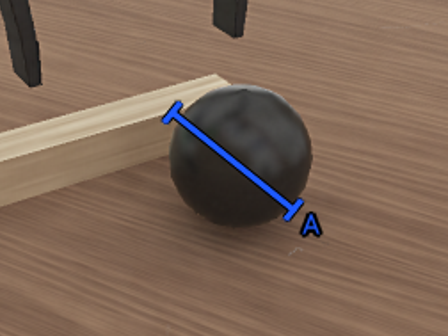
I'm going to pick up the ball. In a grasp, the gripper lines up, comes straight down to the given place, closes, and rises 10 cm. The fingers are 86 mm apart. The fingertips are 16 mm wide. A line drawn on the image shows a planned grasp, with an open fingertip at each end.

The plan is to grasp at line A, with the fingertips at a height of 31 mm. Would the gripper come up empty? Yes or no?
No
